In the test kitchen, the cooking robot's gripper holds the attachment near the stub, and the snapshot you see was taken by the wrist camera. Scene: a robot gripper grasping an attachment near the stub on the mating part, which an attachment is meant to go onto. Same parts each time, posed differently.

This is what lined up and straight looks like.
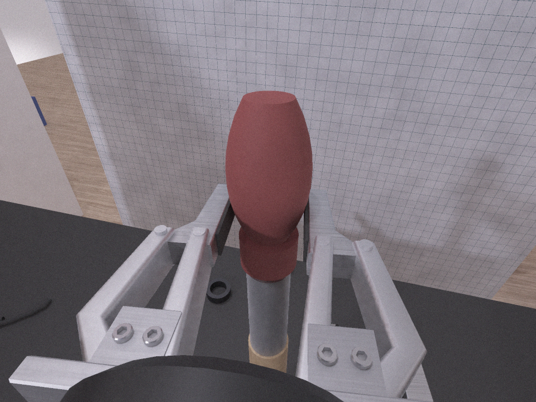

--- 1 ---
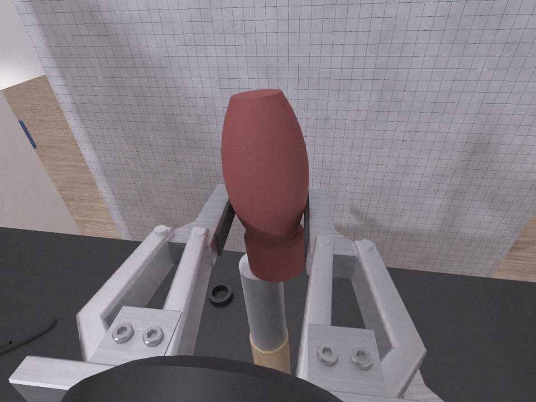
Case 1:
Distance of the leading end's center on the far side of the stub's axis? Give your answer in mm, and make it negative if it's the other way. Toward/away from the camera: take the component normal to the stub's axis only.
-9.6

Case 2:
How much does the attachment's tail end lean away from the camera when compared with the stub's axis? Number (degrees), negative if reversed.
5

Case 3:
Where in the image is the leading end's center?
[277, 261]

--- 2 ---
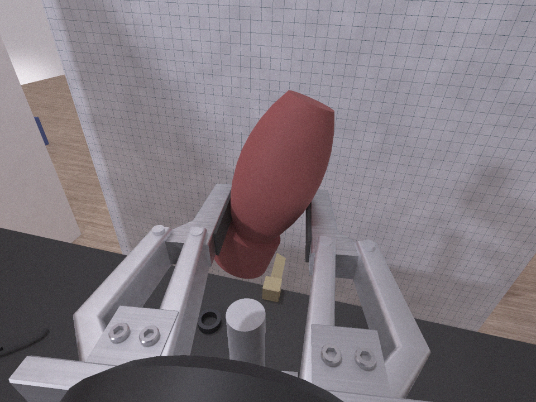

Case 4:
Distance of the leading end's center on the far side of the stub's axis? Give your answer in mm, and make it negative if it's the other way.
-4.5

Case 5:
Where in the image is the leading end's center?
[240, 257]

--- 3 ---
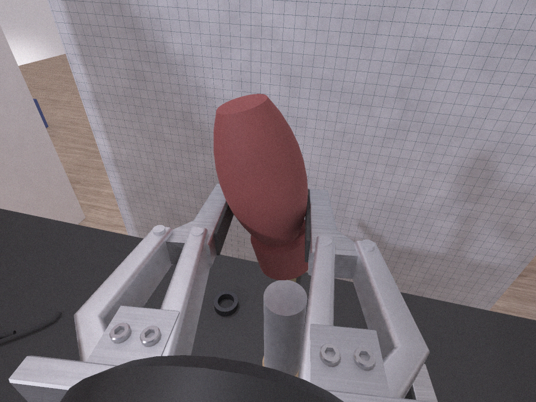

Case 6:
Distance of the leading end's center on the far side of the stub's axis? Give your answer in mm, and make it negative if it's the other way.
6.7

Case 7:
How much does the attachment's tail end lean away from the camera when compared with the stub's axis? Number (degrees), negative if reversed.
-3

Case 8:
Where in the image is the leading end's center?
[286, 258]

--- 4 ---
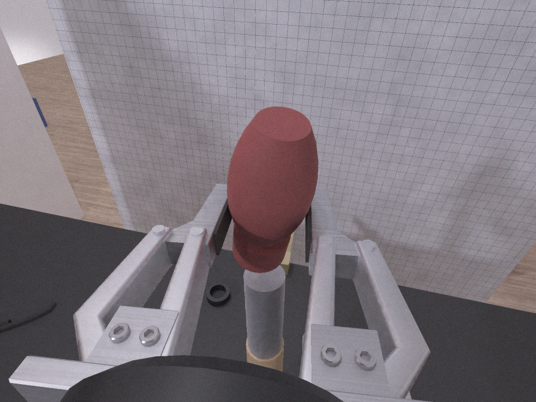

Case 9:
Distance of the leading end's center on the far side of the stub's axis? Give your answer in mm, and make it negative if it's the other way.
4.5

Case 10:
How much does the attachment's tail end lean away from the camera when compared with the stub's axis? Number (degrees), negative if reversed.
-17

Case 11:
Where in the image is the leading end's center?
[259, 248]

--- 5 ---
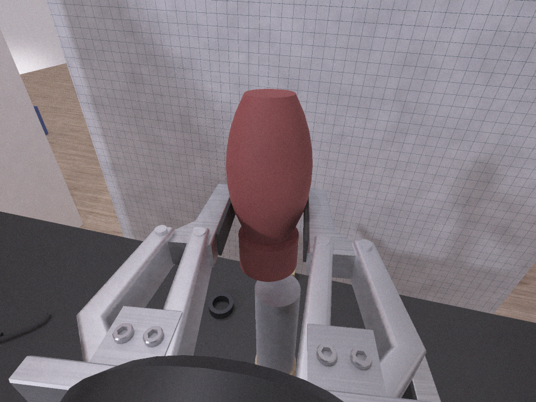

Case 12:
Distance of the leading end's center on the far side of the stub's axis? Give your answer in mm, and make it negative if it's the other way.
5.8

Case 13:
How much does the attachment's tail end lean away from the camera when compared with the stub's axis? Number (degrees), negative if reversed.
2

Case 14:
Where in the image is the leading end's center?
[268, 261]

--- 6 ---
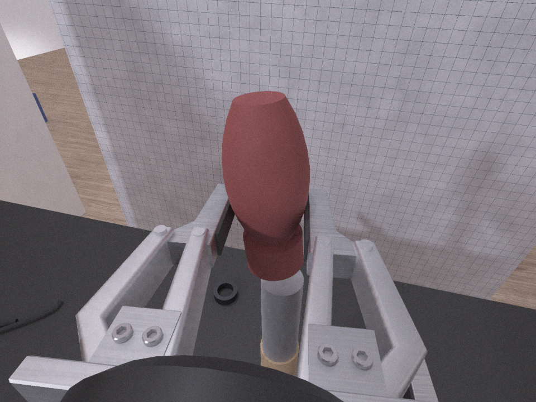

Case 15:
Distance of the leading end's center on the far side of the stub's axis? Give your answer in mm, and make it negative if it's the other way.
-1.3

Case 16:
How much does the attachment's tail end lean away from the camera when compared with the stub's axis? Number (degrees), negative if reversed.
1

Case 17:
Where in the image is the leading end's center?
[275, 259]

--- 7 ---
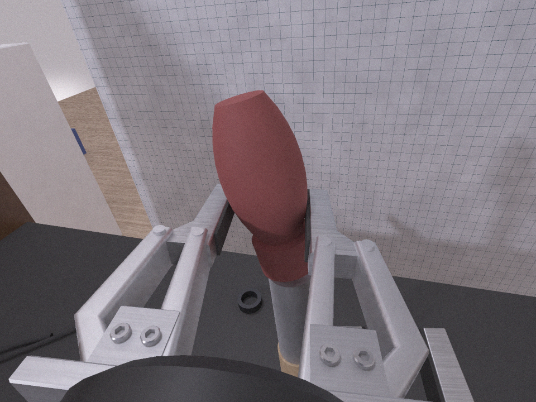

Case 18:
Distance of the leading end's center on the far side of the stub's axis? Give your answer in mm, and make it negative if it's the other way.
0.1

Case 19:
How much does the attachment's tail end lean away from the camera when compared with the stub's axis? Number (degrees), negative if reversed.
3

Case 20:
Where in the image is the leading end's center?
[289, 261]
